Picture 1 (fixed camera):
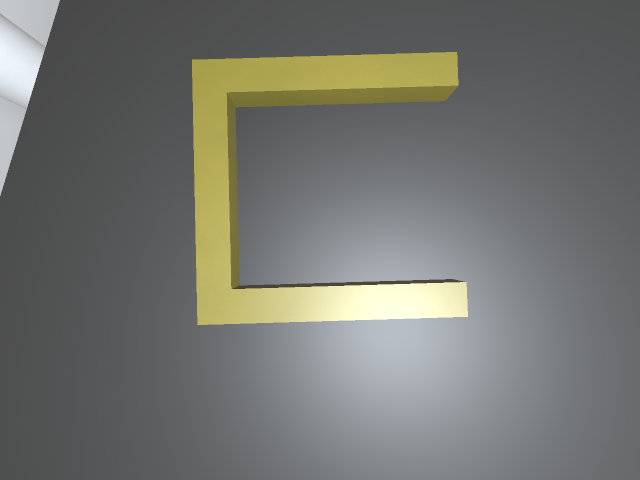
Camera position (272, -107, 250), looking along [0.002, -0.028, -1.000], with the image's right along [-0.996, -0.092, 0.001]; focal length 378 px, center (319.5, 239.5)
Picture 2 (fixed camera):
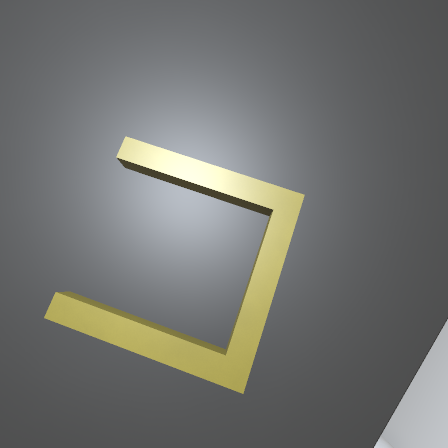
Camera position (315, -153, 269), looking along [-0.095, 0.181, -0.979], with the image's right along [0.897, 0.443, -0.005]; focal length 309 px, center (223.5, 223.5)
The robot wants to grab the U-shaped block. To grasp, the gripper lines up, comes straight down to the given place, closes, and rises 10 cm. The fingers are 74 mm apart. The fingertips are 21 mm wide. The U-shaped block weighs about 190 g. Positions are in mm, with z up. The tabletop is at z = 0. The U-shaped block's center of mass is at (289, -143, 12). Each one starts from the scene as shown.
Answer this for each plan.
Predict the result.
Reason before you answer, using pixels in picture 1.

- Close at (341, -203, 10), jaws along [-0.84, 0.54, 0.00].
Open fingertips: (180, 56) and (270, 127)
Their height above the table: 10 mm
Way in: clear.
The fingers overlap it by 13 mm from their tips.
Width at the pads: 43 mm
Once gripped, the pads press on it about 20° from head-on.
Weight: about 190 g
Center of mass: (298, 191), 80 mm horizontally from the middle of where it's gripped
The pads can hold that.
Answer: It's held firmly, and lifts cleanly.

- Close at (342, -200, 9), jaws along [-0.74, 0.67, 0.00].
Open fingertips: (185, 53) and (263, 137)
Their height above the table: 9 mm
Way in: clear.
The fingers overlap it by 14 mm from their tips.
Width at the pads: 41 mm
Once gripped, the pads press on it about 20° from head-on.
Weight: about 190 g
Center of mass: (298, 191), 79 mm horizontally from the middle of where it's gripped
The pads can hold that.
Answer: It's held firmly, and lifts cleanly.

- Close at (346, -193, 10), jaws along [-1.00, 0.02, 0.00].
Open fingertips: (158, 99) and (273, 112)
Their height above the table: 10 mm
Way in: a finger hits the U-shaped block at (273, 87).
Answer: A finger hits the U-shaped block on the way in.

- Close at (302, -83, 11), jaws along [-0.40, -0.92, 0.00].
Open fingertips: (240, 335) and (298, 232)
Their height above the table: 11 mm
Way in: clear.
The fingers overlap it by 13 mm from their tips.
Width at the pads: 34 mm
Once gripped, the pads press on it head-on.
Weight: about 190 g
Center of mass: (298, 191), 77 mm horizontally from the middle of where it's gripped
The pads can hold that.
Answer: It's held firmly, and lifts cleanly.

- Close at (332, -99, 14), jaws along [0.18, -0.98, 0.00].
Open fingertips: (217, 194) and (227, 312)
Their height above the table: 14 mm
Way in: a finger hits the U-shaped block at (232, 315).
Answer: A finger hits the U-shaped block on the way in.
